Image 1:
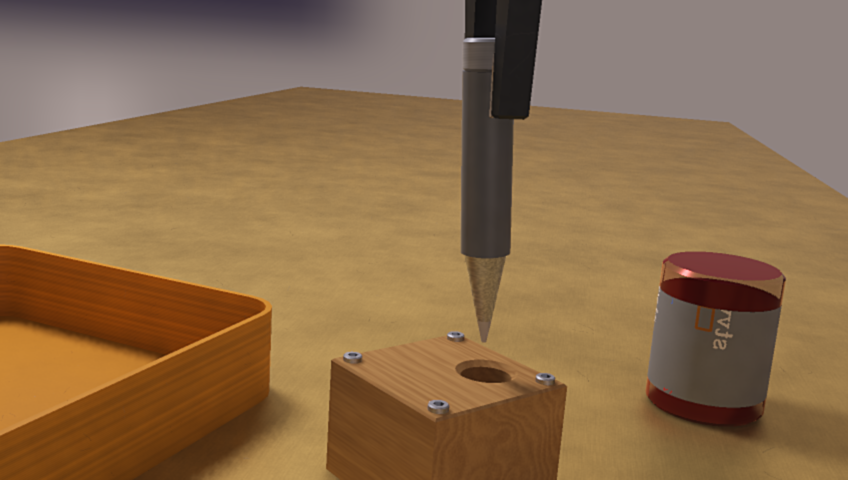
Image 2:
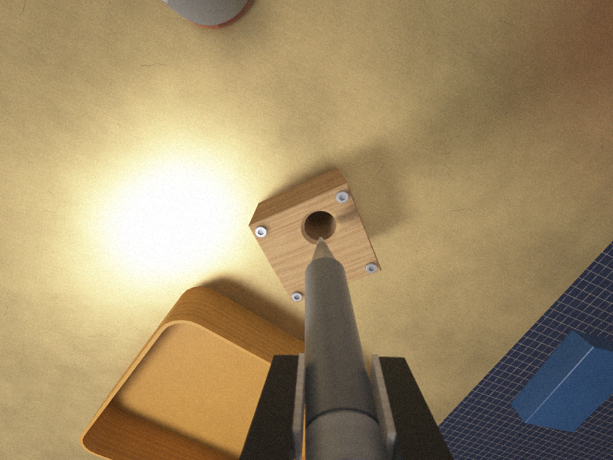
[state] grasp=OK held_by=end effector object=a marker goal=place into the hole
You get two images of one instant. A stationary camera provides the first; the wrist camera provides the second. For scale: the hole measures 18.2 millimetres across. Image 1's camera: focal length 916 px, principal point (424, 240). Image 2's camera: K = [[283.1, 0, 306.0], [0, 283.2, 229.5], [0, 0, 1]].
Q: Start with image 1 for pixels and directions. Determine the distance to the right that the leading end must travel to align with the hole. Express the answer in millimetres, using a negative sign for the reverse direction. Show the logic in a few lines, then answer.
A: Leading end at (483, 341), hole at (486, 370)
Gap along the axis ≈ 10.8 mm
Pushed straight in, it lands at (481, 370)
Its miss has a component of 5.1 px to the left
Scale that way ≈ 2.83 px/mm
Offset = 5.1 / 2.83 = 1.8 mm
Answer: +1.8
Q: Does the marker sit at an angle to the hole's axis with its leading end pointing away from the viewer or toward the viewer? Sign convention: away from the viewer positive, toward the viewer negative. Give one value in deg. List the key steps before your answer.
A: If it were straight, the marker would be seen about 71° from end-on
It's seen about 70° from end-on
Its rear end leans 71 - 70 = 1° toward the viewer, so its leading end points away from the viewer
Answer: +1
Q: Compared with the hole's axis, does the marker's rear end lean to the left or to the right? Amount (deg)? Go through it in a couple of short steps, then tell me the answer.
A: Leading end at (483, 341)
50 mm back along its center line: (486, 202)
If it were straight, that would be at (496, 202)
The difference has a component of 9.8 px to the left
At about 2.96 px/mm, that's 9.8 / 2.96 = 3.3 mm
Its rear end leans asin(3.3 / 50) = 4° that way, so its leading end points to the right
Answer: 4° left
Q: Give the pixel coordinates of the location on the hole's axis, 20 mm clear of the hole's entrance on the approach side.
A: (491, 317)
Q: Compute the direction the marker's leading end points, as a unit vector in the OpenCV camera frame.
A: [0.00, 0.97, 0.23]
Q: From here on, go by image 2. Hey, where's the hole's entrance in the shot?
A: (320, 227)
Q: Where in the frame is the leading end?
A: (320, 238)
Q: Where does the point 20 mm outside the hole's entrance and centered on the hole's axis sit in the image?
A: (323, 242)
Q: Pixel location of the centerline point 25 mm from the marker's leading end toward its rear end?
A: (323, 264)
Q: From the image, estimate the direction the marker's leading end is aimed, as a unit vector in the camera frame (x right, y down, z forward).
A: [-0.01, -0.45, 0.89]
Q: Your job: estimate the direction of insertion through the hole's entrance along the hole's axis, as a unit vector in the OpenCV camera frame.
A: [-0.02, -0.39, 0.92]
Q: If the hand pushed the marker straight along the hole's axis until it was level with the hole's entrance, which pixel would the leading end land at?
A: (319, 230)
